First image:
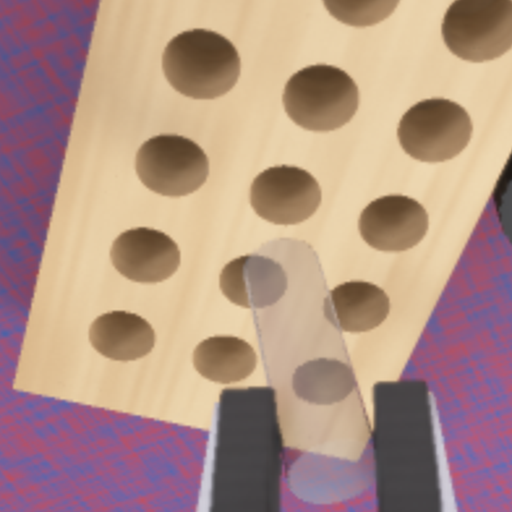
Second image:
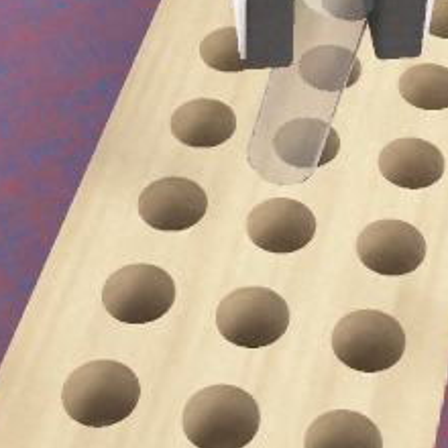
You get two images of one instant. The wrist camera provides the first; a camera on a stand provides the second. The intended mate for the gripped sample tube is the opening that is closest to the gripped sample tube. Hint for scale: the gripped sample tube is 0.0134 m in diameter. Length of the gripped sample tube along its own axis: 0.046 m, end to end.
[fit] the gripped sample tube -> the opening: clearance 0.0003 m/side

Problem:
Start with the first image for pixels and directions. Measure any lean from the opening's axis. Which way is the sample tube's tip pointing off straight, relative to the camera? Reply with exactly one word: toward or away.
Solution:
toward
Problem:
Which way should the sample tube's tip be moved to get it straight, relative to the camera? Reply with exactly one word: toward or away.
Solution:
away
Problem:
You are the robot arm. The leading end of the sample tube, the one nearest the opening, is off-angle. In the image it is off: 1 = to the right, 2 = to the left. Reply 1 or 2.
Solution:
2
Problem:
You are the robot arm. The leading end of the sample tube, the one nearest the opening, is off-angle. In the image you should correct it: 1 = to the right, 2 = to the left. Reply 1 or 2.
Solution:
1
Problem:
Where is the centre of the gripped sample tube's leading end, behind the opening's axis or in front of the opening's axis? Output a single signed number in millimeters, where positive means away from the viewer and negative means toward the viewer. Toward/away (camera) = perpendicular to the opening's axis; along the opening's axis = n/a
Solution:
0.7
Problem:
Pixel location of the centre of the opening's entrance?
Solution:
(285, 195)
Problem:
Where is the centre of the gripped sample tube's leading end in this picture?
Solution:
(281, 265)
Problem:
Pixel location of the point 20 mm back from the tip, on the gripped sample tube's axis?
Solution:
(301, 344)
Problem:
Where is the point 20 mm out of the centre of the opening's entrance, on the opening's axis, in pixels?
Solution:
(283, 260)
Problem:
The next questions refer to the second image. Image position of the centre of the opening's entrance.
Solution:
(281, 225)
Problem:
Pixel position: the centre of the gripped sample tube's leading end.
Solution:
(281, 159)
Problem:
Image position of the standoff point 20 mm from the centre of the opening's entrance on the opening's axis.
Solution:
(282, 159)
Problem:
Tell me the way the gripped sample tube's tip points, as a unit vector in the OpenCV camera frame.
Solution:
[-0.24, 0.67, 0.70]
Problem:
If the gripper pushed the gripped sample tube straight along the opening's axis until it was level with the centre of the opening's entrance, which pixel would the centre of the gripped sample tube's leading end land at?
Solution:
(279, 227)
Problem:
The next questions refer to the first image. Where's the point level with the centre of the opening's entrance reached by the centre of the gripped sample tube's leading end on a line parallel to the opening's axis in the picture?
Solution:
(283, 198)
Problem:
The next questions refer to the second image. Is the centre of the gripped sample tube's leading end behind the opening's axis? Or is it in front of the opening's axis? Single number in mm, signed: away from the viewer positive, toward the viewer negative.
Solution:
-0.7
